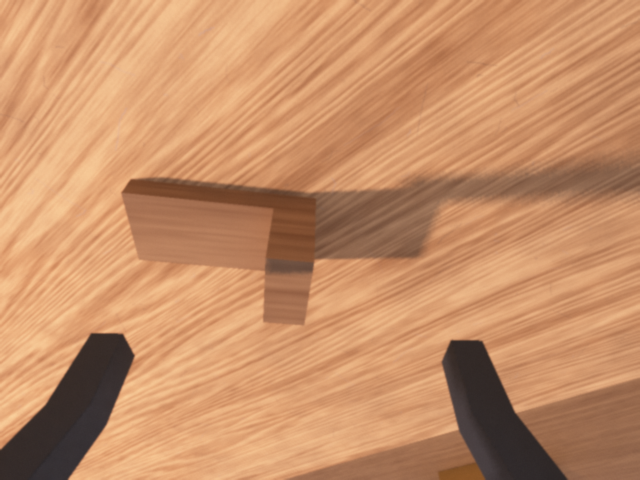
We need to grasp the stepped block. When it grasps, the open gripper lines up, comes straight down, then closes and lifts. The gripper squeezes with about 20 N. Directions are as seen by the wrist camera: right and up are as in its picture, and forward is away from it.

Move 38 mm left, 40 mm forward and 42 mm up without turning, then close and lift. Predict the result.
It's held firmly, and lifts cleanly.

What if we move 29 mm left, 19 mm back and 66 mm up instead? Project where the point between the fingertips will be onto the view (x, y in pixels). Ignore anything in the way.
(175, 122)

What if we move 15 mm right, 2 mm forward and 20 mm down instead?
(334, 408)

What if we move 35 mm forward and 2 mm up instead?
(295, 319)

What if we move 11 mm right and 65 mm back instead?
(323, 467)
